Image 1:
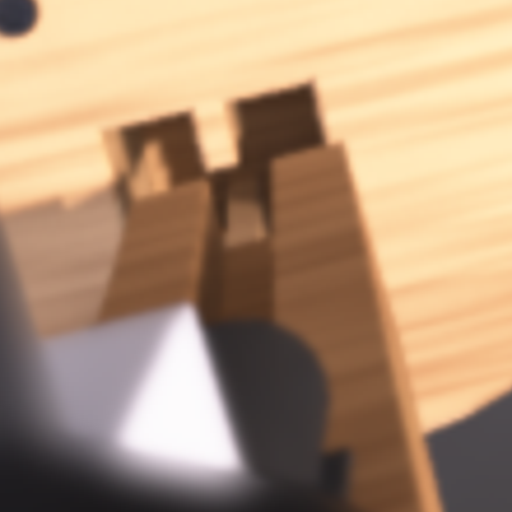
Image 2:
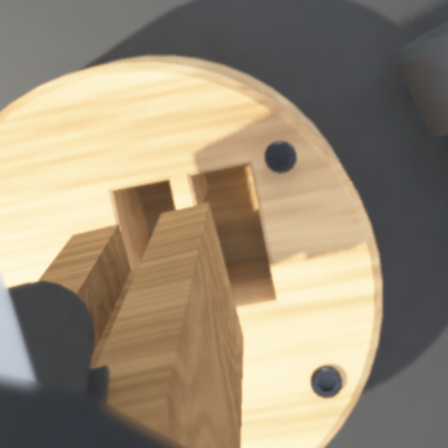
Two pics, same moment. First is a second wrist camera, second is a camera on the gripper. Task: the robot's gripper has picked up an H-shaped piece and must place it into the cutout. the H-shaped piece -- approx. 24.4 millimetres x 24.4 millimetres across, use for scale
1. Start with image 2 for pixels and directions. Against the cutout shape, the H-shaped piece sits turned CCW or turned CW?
CCW

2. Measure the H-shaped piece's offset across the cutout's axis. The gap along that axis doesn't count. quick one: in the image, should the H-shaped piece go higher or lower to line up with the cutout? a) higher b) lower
a

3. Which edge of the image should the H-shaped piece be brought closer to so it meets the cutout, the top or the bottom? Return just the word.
top

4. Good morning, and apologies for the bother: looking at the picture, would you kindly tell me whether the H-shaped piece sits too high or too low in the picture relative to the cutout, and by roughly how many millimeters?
Too low, by 1 mm

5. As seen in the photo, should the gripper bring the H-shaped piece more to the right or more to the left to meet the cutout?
It should bring it more to the right.

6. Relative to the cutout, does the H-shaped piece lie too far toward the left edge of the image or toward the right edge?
It lies too far toward the left edge.
